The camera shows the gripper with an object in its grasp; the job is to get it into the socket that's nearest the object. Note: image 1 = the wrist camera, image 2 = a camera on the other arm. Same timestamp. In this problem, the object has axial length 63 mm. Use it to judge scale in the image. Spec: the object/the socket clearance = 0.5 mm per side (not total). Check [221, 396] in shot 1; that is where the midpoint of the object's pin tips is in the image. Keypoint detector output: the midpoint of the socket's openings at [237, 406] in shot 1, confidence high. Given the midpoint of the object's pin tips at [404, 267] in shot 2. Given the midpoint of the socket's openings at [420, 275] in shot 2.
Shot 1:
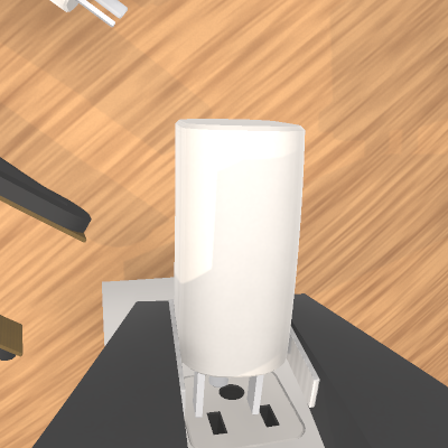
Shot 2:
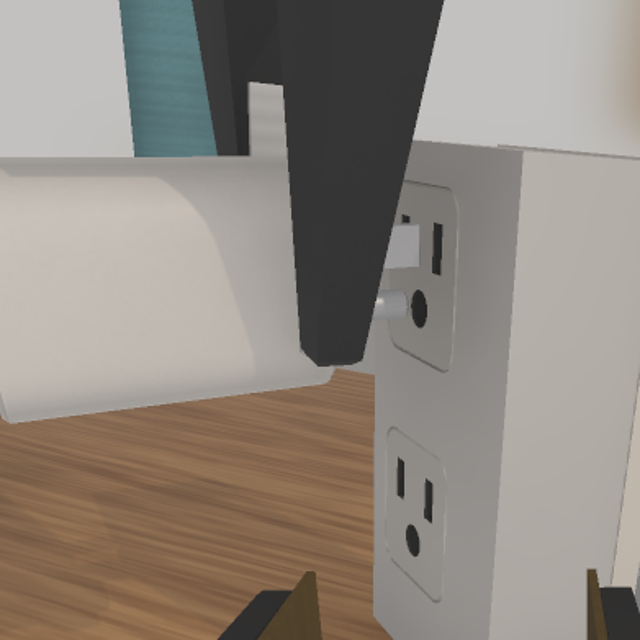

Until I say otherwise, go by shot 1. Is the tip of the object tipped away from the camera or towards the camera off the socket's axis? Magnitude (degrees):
towards, 4°
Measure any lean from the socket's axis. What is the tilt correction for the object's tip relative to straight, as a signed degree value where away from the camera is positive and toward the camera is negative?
+4°
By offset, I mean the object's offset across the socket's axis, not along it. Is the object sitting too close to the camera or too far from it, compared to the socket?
Too close
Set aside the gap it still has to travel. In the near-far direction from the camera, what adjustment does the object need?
Move it farther from the camera.
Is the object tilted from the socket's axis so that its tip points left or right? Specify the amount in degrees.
left, 1°
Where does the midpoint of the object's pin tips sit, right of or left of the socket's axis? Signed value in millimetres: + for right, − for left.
-3.9
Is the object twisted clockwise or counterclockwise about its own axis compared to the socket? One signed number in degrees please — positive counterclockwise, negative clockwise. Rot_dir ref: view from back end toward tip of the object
-5
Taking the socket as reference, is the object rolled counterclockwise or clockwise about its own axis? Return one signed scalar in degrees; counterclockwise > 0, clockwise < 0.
-5
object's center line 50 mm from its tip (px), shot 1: [234, 184]
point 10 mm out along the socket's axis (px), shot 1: [240, 373]
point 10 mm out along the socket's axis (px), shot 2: [366, 275]
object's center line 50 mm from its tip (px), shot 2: [74, 289]
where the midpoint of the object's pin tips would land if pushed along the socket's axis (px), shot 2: [432, 268]
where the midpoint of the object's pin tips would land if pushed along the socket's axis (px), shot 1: [220, 413]
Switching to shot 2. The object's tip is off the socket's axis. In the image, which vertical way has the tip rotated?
Up
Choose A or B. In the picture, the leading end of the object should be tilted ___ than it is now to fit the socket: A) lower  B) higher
A
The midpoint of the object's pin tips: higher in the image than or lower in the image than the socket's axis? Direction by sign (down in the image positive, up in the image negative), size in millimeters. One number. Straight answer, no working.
-1.2
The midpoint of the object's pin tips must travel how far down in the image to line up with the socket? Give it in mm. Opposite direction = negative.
1.2
